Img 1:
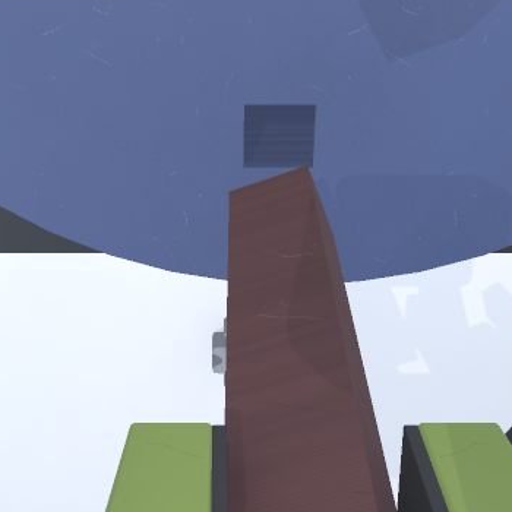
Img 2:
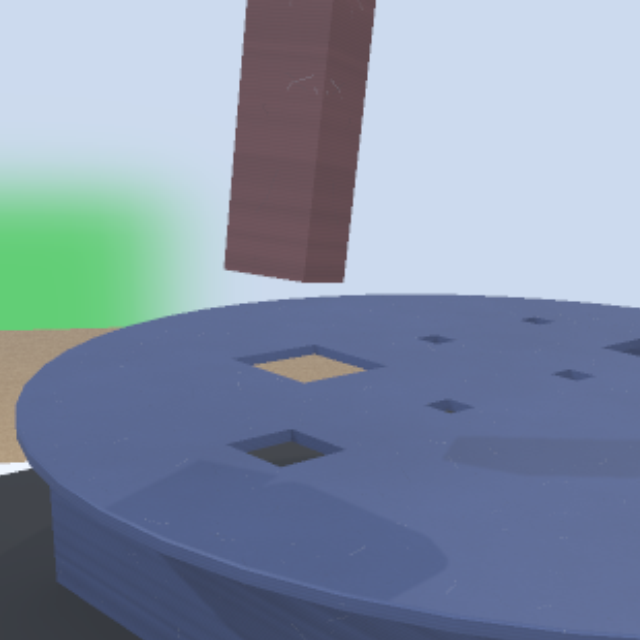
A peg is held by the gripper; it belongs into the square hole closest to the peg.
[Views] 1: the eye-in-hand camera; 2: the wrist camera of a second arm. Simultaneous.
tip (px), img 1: [281, 213]
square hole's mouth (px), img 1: [279, 136]
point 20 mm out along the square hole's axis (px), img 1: [285, 181]
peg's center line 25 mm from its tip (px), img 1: [289, 278]
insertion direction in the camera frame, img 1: [0.00, -0.49, 0.87]
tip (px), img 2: [285, 276]
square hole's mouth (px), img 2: [286, 447]
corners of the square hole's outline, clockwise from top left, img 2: [225, 444], [291, 428], [346, 449], [280, 467]
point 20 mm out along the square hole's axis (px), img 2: [287, 346]
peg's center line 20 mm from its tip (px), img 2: [296, 163]
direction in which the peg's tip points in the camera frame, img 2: [-0.13, 0.96, 0.26]
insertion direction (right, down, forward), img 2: [-0.05, 0.93, 0.36]
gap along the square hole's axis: 32.9 mm
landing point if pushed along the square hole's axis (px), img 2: [283, 444]
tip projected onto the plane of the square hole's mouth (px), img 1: [272, 134]
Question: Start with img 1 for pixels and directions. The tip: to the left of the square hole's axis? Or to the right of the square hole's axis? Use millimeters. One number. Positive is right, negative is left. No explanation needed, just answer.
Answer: -1.5
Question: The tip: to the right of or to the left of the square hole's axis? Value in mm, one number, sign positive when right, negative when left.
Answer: -1.5
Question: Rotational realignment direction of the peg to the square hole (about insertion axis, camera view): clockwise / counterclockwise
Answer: clockwise
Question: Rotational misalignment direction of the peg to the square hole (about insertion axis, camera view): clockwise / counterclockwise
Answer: counterclockwise
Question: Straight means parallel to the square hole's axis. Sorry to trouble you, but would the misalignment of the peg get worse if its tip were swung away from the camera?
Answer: Yes
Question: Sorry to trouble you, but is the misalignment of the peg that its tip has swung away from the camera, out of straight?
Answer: Yes
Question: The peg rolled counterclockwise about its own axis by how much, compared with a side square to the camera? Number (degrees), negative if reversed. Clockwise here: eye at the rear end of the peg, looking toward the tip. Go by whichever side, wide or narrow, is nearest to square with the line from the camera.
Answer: 13
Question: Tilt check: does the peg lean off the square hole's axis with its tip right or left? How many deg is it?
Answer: 0 deg
